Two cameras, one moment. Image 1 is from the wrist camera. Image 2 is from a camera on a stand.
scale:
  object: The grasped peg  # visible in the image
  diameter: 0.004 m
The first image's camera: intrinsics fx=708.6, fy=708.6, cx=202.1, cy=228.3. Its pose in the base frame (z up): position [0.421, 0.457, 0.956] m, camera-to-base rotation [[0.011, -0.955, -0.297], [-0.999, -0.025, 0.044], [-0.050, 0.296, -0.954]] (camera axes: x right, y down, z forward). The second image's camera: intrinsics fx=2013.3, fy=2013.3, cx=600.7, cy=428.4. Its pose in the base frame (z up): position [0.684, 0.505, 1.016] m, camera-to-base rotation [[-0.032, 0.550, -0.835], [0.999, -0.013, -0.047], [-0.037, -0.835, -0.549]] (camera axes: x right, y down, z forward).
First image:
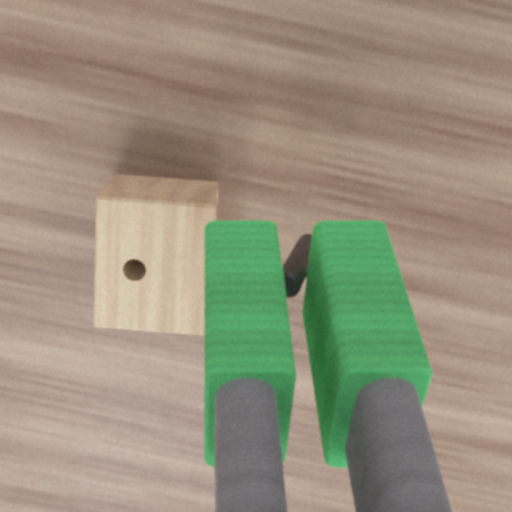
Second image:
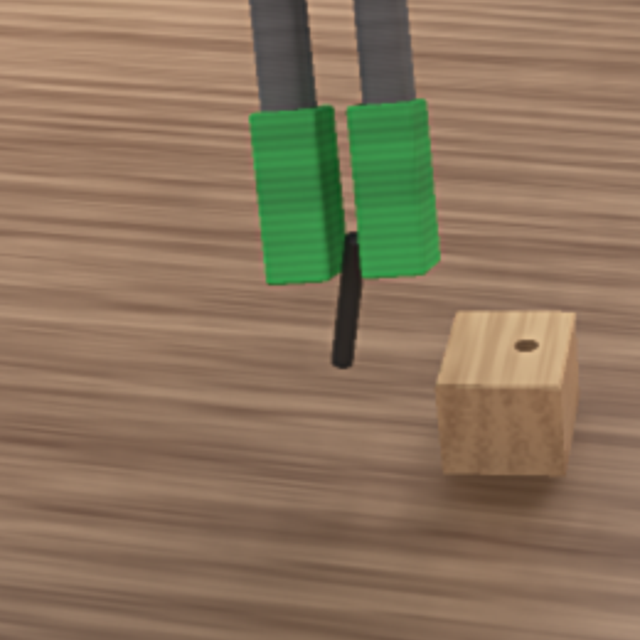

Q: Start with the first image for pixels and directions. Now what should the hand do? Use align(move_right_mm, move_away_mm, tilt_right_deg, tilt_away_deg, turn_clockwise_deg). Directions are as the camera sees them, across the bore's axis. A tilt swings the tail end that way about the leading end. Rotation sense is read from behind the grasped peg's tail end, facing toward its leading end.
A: align(-32.1, 8.1, 12, 4, 0)
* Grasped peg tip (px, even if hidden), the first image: [308, 243]
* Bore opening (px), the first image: [134, 270]
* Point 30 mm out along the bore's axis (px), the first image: [105, 340]
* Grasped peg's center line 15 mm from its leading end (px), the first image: [297, 264]
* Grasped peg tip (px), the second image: [341, 364]
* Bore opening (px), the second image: [526, 345]
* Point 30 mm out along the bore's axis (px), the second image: [516, 195]
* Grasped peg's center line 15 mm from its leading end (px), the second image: [349, 295]
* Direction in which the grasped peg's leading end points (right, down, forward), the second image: [-0.17, 0.77, 0.61]
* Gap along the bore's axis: 0.5 mm
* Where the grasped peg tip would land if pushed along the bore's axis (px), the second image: [342, 366]
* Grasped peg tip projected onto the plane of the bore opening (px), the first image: [308, 243]

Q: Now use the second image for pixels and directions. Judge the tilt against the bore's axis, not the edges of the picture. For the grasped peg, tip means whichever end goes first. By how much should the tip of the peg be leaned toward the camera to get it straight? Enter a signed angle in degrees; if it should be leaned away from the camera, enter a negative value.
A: 6°
